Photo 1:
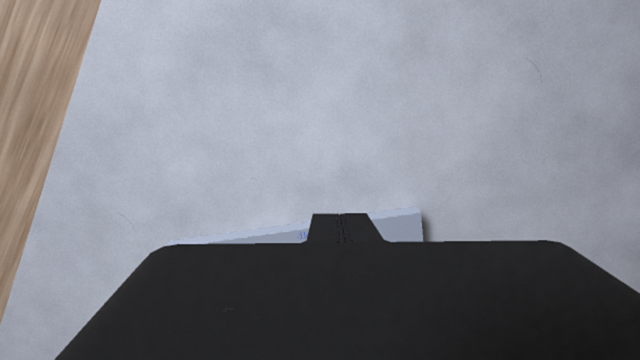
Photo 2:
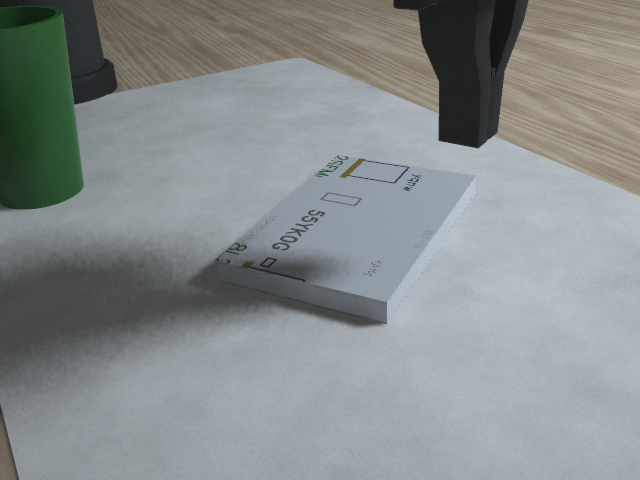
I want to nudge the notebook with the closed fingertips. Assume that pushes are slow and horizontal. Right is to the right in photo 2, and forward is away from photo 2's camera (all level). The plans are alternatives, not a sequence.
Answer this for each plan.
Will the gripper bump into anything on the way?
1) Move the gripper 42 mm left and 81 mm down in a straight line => Yes.
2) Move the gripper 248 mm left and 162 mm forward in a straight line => Yes.
